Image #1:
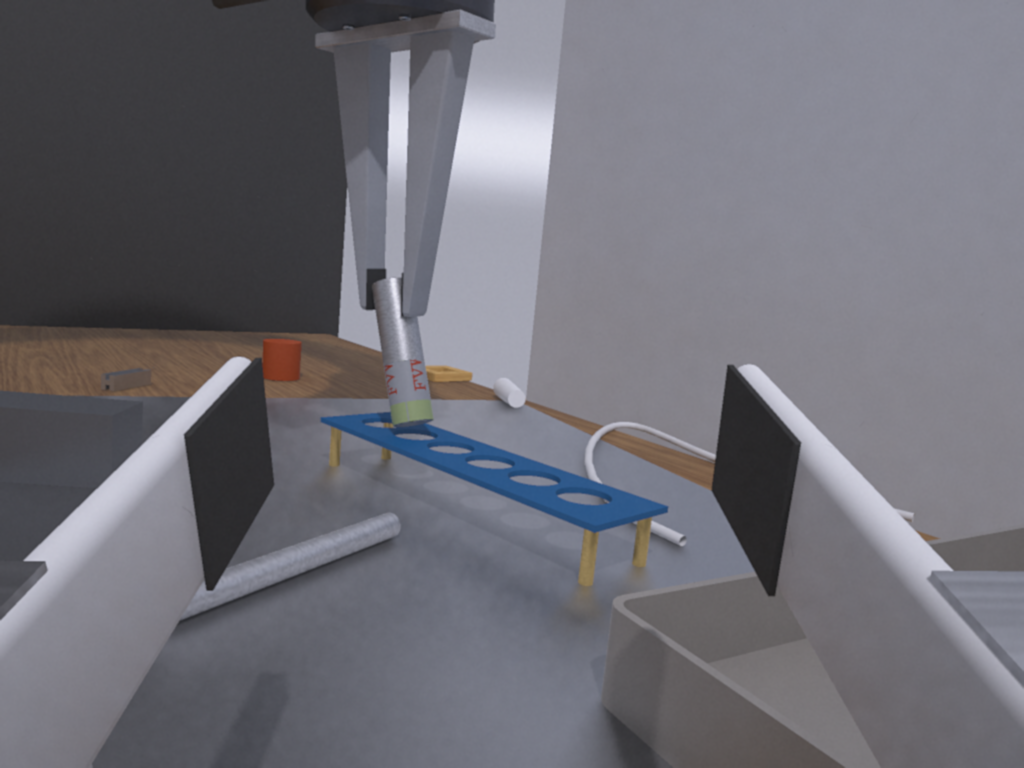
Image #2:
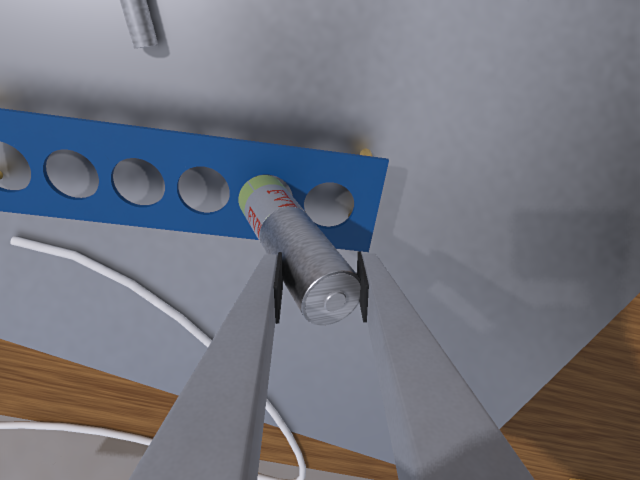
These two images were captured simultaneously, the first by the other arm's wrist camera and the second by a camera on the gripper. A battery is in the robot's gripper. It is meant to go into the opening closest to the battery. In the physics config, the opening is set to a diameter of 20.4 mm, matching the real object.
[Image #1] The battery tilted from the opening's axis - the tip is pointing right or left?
Right

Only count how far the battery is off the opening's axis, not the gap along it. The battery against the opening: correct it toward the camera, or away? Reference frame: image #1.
away

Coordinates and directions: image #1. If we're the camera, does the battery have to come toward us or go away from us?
away from us

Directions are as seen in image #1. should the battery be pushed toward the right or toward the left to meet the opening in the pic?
toward the right

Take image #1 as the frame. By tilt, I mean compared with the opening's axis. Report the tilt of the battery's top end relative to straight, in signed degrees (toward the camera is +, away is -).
-18.5°

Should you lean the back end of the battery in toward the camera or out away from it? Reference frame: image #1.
toward
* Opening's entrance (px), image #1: (415, 434)
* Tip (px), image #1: (413, 423)
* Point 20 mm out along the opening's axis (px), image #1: (418, 390)
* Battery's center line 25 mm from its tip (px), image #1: (405, 368)
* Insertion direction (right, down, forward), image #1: [-0.09, 0.98, 0.16]
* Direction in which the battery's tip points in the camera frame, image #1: [0.17, 0.98, -0.13]
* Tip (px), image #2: (261, 197)
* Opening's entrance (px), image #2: (267, 198)
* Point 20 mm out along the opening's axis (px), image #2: (262, 221)
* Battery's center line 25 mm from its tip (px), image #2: (283, 228)
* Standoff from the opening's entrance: 5.5 mm
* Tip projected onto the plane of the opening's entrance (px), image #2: (263, 191)
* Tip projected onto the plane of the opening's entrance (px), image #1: (412, 435)

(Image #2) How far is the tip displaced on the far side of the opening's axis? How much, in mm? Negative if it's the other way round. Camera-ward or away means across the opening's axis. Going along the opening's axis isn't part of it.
-2.7

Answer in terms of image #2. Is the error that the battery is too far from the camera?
No

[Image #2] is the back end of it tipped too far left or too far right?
right
